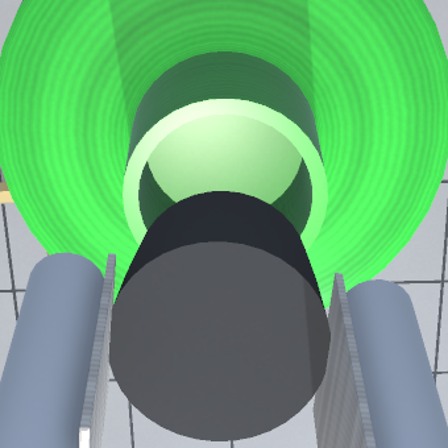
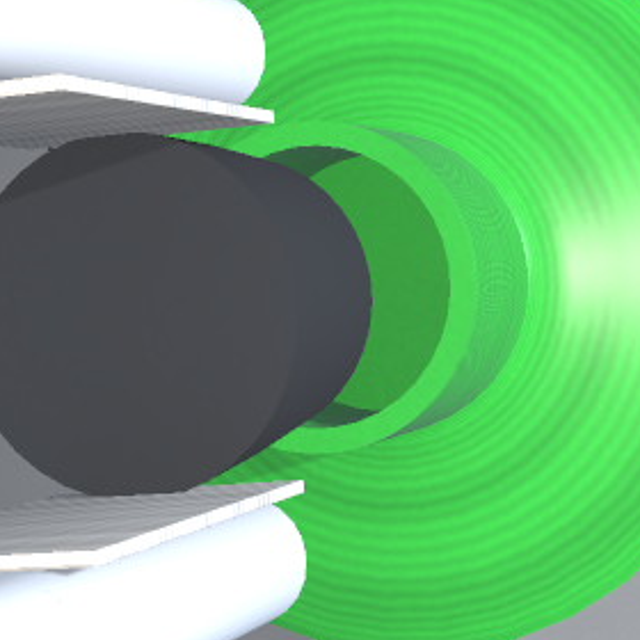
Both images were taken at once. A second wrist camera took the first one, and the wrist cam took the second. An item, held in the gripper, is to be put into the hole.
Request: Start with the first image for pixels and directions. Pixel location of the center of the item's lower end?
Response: [222, 272]
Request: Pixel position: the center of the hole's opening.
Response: [225, 198]
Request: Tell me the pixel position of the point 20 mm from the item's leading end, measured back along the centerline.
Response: [218, 337]
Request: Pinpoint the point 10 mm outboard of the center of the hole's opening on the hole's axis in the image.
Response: [226, 225]
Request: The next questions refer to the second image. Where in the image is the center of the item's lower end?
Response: [238, 297]
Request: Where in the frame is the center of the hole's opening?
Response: [313, 286]
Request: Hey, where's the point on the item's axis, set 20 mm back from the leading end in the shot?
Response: [136, 314]
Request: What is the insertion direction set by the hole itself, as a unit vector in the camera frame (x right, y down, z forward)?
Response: [0.27, 0.05, 0.96]
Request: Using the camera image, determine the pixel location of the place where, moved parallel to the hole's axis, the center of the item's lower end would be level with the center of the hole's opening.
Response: [323, 291]
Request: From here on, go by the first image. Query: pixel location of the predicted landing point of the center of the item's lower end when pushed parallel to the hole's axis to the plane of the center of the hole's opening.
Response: [221, 203]
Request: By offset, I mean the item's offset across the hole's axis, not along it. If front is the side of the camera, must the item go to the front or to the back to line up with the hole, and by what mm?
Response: To the front, 0.9 mm.
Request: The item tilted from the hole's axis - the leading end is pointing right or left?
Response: Right
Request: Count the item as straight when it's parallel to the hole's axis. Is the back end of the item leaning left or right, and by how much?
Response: Left, 2°
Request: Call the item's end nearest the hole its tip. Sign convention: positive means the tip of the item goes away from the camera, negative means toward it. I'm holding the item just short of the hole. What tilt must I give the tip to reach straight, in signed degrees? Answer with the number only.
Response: -3
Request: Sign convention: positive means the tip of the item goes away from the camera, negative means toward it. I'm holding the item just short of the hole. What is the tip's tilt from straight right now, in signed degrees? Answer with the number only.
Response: 3
